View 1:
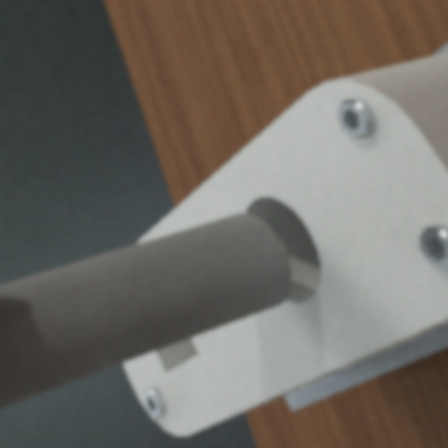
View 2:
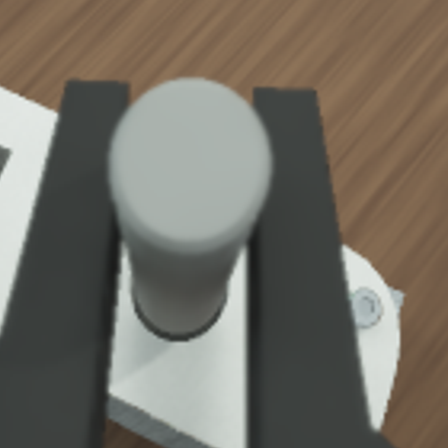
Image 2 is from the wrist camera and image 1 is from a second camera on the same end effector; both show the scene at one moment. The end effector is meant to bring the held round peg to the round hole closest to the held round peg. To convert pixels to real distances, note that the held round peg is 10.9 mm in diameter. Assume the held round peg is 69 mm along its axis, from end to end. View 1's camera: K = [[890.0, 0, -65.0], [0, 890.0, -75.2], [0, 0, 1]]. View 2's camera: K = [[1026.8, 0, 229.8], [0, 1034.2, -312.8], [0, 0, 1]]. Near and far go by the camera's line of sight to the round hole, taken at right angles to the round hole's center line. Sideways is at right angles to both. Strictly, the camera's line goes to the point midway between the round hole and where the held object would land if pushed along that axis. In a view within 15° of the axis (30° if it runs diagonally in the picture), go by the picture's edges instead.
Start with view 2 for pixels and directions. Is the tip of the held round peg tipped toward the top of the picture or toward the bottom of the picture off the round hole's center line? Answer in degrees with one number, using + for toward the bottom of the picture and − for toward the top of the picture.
0
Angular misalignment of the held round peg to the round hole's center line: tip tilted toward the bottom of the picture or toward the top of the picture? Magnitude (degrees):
0 degrees
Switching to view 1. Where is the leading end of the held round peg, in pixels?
(259,257)
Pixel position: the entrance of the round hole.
(280,249)
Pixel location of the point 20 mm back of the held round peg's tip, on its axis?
(121,304)
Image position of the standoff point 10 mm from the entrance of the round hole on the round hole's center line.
(214,270)
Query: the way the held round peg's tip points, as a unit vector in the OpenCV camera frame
[0.91, -0.10, 0.41]
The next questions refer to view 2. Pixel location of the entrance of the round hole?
(179,282)
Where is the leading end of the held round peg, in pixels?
(179,281)
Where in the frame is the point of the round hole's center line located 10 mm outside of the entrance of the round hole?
(180,271)
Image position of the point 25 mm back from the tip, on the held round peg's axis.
(182,252)
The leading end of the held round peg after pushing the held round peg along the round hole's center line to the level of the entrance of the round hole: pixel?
(179,284)
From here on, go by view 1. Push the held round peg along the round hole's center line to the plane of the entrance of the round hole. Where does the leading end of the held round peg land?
(281,250)
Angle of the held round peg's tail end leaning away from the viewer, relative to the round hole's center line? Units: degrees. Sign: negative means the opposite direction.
-1
